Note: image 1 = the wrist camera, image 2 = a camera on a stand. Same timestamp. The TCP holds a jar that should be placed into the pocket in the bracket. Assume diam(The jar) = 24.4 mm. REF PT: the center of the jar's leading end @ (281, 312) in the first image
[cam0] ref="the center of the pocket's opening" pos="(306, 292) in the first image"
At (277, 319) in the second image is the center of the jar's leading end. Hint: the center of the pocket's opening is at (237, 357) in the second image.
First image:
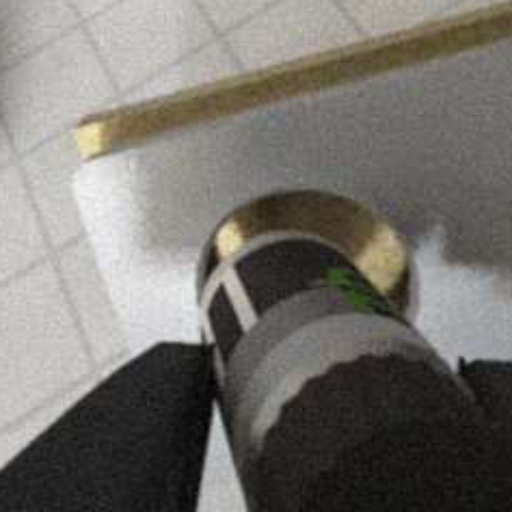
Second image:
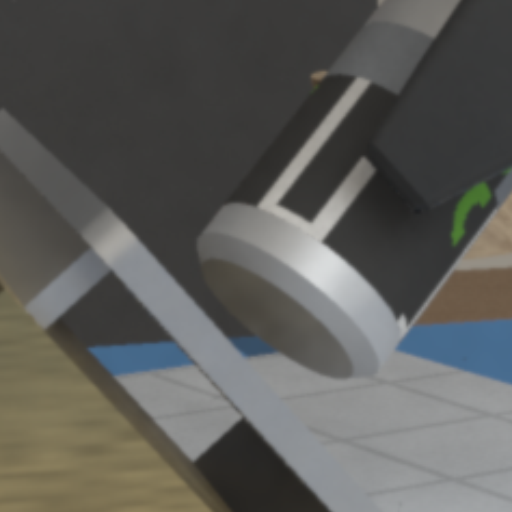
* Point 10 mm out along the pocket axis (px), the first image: (306, 330)
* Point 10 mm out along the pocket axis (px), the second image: (304, 296)
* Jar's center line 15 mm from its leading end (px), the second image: (355, 216)
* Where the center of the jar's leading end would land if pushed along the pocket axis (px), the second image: (236, 356)
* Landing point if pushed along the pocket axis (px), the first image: (283, 290)
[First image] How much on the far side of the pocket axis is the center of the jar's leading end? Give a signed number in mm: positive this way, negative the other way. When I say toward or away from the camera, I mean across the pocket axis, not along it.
0.0
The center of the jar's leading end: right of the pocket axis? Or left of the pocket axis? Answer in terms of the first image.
Left
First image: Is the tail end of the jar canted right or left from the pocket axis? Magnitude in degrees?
Right, 14 degrees
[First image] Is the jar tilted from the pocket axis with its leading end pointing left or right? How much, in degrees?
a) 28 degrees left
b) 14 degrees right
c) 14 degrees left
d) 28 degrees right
c
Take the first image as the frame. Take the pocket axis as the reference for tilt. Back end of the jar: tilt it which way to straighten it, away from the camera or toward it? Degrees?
Away from the camera, 11°
